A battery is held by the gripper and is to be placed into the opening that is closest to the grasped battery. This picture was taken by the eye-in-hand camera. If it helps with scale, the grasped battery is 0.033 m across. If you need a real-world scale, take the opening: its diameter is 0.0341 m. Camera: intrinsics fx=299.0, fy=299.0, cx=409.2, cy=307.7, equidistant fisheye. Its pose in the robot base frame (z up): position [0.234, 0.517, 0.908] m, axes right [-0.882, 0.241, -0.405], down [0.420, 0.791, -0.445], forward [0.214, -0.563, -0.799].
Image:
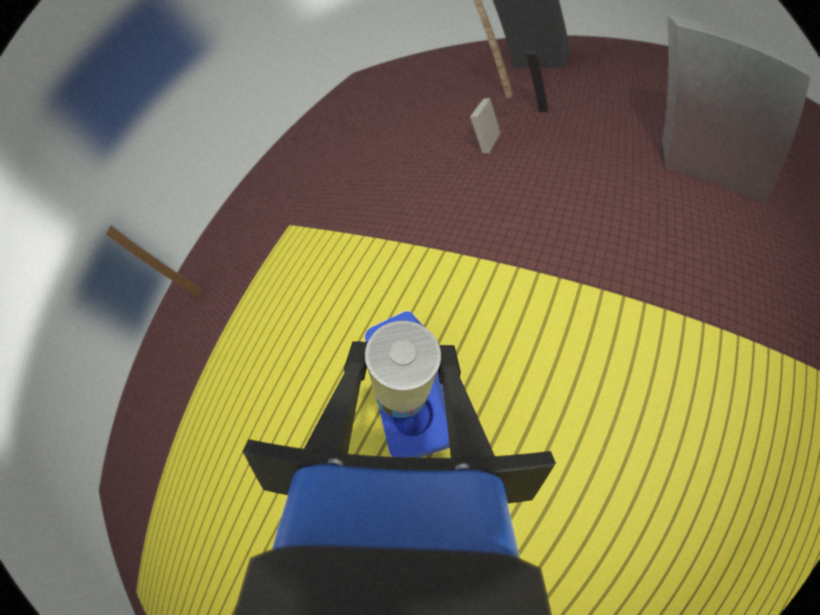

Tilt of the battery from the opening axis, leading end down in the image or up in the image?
Down

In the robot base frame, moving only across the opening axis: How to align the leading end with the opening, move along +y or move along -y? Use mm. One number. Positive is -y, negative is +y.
-2.2

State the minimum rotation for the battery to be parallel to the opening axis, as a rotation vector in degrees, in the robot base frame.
[4, 26, 0]

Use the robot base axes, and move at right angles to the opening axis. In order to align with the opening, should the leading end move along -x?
No

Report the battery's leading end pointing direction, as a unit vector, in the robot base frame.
[0.43, -0.07, -0.90]

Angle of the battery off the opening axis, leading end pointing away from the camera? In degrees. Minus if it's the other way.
22.8

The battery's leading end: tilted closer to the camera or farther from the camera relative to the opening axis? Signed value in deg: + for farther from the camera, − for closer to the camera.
22.8

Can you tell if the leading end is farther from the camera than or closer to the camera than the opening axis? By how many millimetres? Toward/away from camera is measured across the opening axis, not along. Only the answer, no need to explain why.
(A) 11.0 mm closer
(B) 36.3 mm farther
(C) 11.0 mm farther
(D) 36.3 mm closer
A

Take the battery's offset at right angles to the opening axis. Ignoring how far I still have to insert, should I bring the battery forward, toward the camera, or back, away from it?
I should bring it back.
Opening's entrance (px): (411, 414)
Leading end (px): (401, 391)
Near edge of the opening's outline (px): (430, 422)
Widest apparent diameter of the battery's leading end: 53 px
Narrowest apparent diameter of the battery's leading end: 50 px
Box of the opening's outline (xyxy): [391, 393, 432, 435]
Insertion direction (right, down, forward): [0.41, 0.44, 0.80]
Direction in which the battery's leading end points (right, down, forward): [-0.04, 0.53, 0.85]
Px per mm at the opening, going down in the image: 1.3
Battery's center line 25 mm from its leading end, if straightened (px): (382, 382)
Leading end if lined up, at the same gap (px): (380, 403)
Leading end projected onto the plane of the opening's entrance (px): (429, 405)
